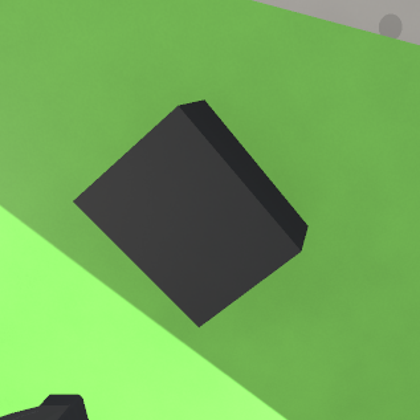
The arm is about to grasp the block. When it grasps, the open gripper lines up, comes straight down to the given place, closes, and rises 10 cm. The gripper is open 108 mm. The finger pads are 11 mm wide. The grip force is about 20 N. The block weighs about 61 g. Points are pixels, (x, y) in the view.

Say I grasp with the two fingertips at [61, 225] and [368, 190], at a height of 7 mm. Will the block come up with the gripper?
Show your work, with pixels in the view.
Way in: clear.
The fingers overlap it by 21 mm from their tips.
Width at the pads: 62 mm
Once gripped, the pads press on it about 5° from head-on.
Weight: about 61 g
Center of mass: [201, 215], 1 mm horizontally from the middle of where it's gripped
The pads can hold that.
Answer: Yes.
